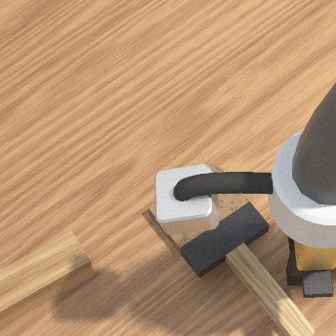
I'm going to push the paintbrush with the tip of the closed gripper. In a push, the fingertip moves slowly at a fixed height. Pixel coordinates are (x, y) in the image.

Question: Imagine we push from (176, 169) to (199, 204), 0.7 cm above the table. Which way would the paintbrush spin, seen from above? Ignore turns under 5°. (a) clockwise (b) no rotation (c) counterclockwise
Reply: b
